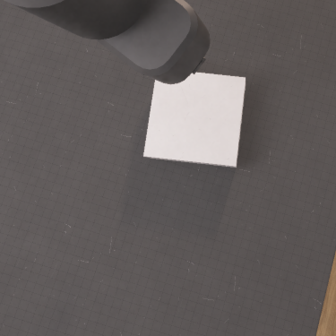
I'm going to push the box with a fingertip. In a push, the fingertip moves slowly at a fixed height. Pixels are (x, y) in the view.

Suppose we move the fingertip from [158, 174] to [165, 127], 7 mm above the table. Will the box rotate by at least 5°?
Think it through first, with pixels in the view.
In the view, it goes mostly up.
The center of mass is at [197, 118].
The push's line passes left of the center of mass.
Pushing up, left of the center of mass, turns it clockwise.
Answer: Yes
